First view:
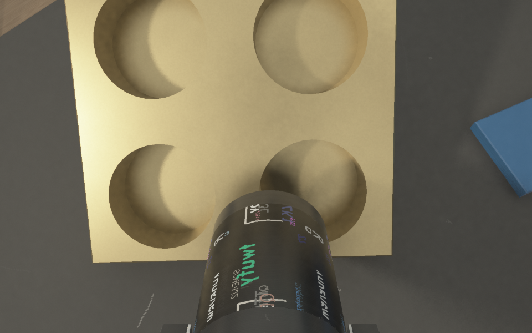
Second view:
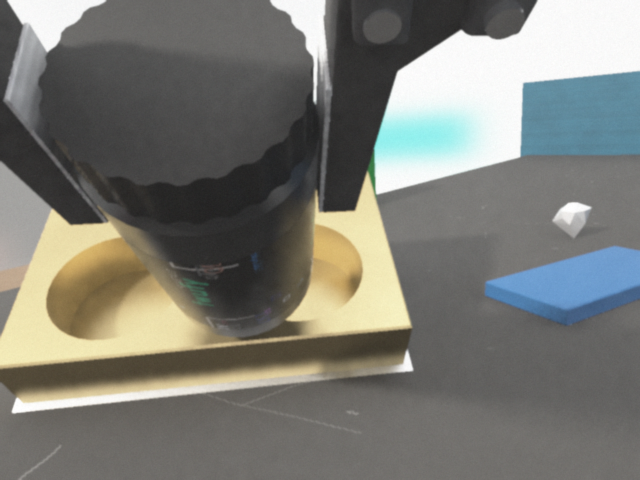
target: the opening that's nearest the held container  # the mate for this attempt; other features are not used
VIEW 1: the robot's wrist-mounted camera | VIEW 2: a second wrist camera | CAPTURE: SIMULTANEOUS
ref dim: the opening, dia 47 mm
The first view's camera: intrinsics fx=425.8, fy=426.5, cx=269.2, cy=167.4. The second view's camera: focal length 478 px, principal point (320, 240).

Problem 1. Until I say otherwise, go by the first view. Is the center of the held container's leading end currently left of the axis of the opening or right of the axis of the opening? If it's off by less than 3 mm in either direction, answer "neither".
left
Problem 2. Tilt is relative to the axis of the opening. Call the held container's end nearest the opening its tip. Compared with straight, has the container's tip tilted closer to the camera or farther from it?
Closer to the camera.
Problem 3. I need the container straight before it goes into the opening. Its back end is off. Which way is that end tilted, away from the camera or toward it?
Away from the camera.
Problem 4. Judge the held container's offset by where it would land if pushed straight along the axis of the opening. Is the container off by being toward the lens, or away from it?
Away from the lens, 11 mm.
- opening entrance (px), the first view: (312, 193)
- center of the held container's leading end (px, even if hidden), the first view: (269, 236)
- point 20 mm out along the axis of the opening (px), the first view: (317, 205)
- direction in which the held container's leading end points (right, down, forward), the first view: [0.00, -0.47, 0.88]
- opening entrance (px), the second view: (299, 267)
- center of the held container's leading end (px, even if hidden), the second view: (241, 268)
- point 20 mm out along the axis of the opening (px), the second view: (297, 229)
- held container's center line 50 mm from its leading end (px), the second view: (216, 187)
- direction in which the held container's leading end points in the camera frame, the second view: [-0.03, 0.42, 0.91]
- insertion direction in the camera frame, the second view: [0.00, 0.69, 0.73]
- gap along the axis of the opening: 17 mm
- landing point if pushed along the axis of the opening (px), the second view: (247, 300)
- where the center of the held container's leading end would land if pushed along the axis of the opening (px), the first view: (270, 223)
